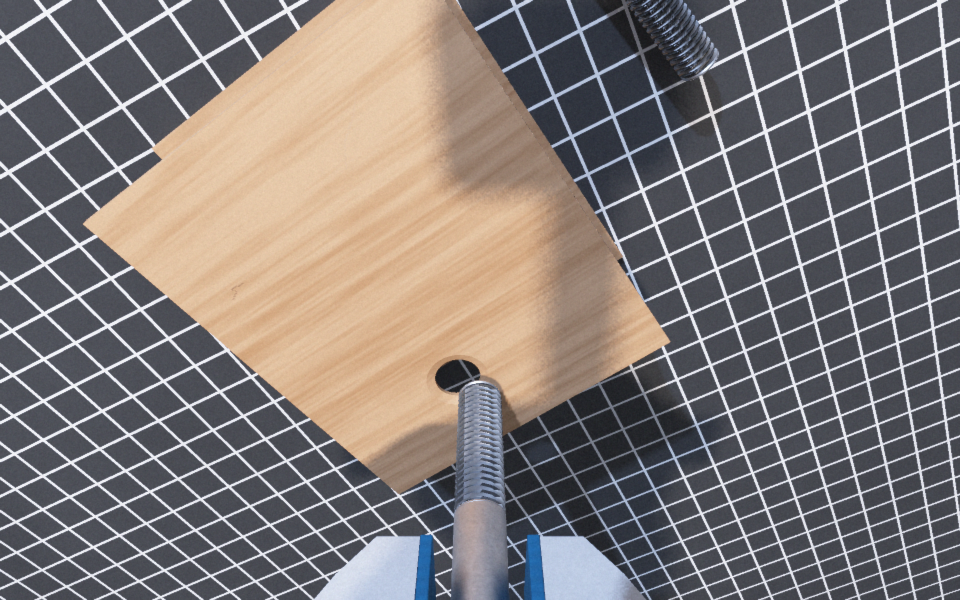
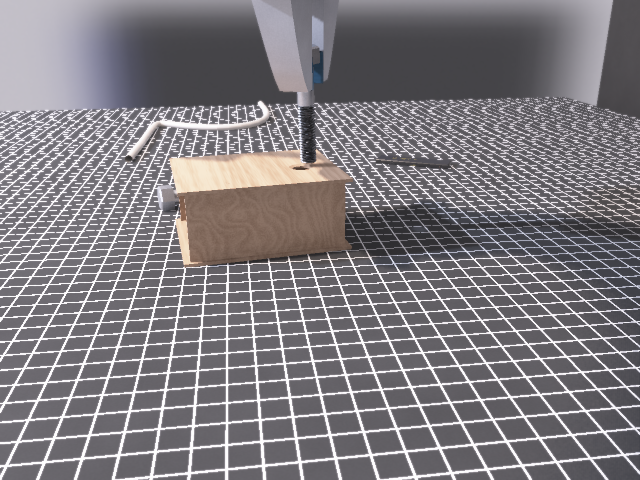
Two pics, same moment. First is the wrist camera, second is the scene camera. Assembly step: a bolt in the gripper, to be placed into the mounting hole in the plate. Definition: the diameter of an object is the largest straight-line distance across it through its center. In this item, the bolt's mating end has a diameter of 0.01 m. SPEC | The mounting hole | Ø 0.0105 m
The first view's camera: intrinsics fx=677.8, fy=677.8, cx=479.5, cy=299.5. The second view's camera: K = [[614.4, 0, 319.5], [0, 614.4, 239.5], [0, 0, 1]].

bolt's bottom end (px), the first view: (480, 395)
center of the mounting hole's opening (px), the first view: (458, 380)
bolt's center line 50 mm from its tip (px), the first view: (480, 593)
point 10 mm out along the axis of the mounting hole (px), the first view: (461, 409)
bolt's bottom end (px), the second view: (308, 161)
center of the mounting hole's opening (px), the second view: (301, 166)
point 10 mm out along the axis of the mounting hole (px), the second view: (300, 150)
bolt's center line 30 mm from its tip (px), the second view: (306, 111)
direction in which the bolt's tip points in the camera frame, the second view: [0.03, 0.90, 0.44]
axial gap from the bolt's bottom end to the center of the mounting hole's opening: 2 mm
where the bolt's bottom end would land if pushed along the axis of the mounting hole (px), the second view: (308, 165)
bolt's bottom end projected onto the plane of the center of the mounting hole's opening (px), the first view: (479, 388)
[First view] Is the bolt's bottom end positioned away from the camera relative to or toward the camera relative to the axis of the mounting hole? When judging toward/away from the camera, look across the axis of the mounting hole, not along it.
away
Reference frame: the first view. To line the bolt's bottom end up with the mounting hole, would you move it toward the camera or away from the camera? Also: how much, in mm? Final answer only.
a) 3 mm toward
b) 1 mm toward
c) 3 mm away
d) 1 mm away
a
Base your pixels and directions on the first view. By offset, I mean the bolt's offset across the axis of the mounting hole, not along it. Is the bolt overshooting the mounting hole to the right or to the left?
right
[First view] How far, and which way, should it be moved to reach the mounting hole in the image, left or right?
5 mm left
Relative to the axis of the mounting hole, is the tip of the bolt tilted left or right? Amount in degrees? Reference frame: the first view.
right, 5 deg
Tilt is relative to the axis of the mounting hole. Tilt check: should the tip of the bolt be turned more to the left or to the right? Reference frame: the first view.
left
